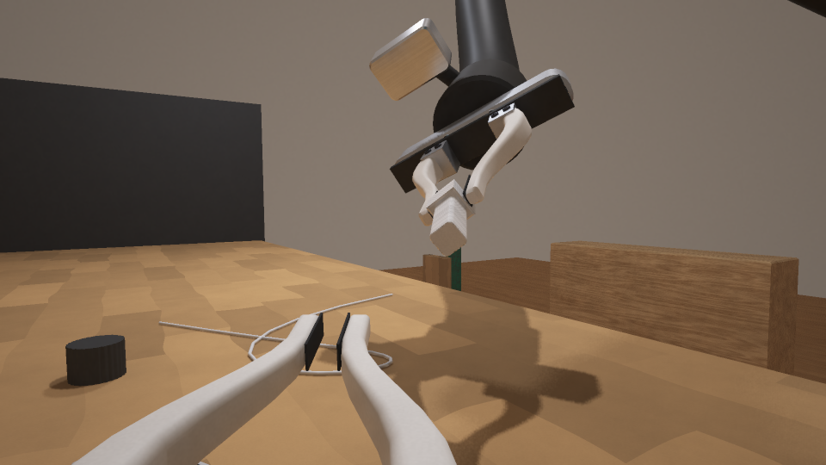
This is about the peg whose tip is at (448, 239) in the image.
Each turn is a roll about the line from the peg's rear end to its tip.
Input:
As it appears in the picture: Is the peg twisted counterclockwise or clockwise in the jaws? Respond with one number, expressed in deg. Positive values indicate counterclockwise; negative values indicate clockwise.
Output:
9

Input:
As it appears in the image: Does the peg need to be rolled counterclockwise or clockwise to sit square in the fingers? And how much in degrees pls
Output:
Clockwise, 9°

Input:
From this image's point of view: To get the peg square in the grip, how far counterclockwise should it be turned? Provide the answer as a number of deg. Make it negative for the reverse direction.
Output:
-9

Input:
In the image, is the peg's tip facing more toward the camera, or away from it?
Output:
Toward
